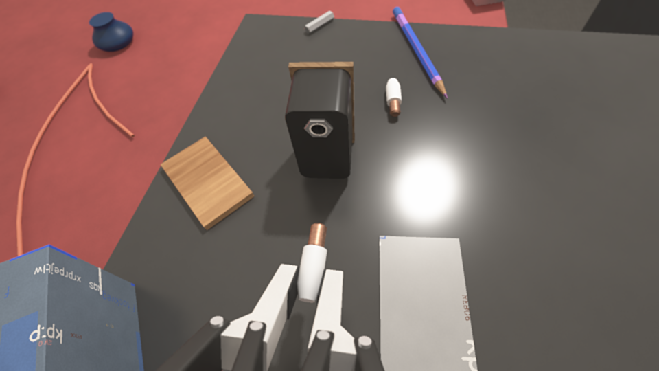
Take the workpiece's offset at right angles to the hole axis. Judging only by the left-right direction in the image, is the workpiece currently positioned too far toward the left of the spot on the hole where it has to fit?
No
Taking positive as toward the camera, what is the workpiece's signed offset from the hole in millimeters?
-6 mm
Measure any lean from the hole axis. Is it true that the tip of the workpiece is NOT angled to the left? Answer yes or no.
yes
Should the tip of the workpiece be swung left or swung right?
It should be swung left.
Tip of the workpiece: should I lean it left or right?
Left.
